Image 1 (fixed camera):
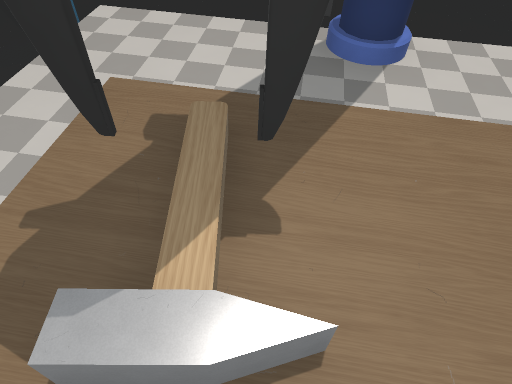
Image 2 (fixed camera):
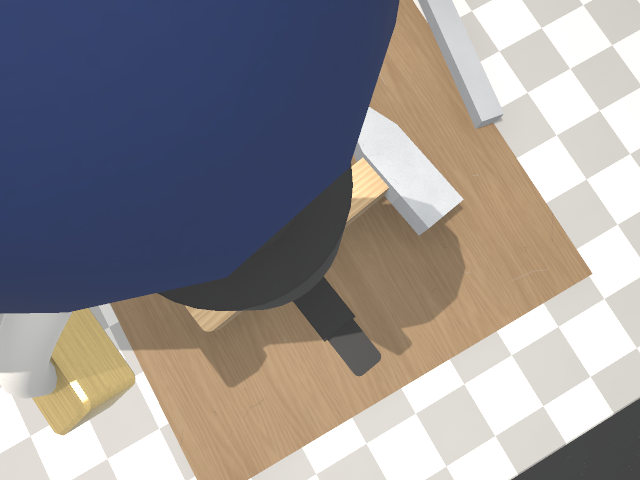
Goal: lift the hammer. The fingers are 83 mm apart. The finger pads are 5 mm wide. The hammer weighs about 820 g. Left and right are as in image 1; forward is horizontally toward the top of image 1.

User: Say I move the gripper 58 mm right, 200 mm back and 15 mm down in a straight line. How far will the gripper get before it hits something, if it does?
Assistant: All the way
